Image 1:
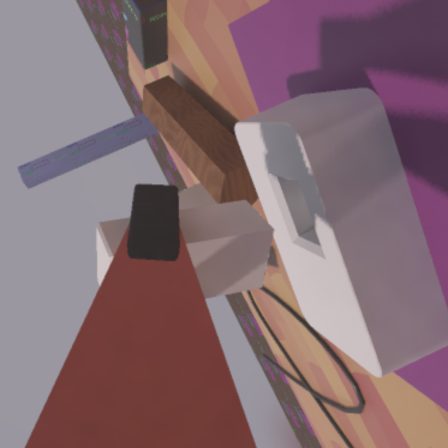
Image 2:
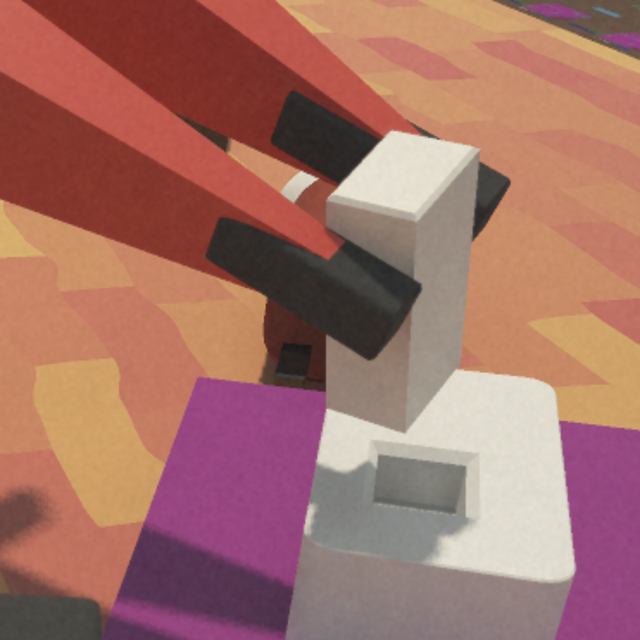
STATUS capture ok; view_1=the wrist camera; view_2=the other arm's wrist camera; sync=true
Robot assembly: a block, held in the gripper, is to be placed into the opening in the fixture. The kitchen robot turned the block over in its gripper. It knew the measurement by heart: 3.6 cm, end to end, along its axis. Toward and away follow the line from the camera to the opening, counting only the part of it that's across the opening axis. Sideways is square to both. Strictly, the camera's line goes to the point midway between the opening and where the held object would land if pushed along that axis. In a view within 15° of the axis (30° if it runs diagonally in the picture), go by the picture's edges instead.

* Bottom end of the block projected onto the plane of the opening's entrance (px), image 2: [376, 471]
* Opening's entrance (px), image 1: [294, 213]
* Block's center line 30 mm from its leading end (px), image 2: [401, 210]
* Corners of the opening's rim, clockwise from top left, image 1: [271, 179], [296, 185], [320, 251], [292, 238]

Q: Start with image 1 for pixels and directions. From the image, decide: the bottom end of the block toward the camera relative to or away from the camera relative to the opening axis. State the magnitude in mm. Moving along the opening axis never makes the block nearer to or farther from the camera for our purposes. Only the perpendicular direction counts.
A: Toward, 6.0 mm

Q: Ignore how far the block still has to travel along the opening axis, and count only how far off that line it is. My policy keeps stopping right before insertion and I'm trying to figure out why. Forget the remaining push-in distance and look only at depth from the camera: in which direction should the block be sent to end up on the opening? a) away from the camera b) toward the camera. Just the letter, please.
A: a

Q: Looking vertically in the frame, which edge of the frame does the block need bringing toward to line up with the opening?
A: The top edge

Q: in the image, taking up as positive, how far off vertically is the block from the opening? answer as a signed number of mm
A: -2.4 mm
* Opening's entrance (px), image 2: [422, 477]
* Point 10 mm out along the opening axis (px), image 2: [435, 416]

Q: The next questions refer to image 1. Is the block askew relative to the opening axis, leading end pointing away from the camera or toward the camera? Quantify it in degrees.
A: Away, 13 deg

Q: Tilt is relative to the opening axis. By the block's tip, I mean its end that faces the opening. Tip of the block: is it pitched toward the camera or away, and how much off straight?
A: Away, 13°
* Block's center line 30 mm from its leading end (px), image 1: [129, 265]
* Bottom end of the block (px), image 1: [256, 242]
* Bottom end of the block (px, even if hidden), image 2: [392, 389]

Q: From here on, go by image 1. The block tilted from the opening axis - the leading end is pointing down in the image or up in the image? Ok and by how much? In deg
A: Down, 13 deg

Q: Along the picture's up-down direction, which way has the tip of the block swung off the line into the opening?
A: Downward

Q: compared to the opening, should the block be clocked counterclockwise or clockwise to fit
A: counterclockwise

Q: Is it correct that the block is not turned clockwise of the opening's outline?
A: No
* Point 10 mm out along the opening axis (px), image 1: [257, 230]
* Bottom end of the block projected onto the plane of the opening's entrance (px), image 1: [308, 219]
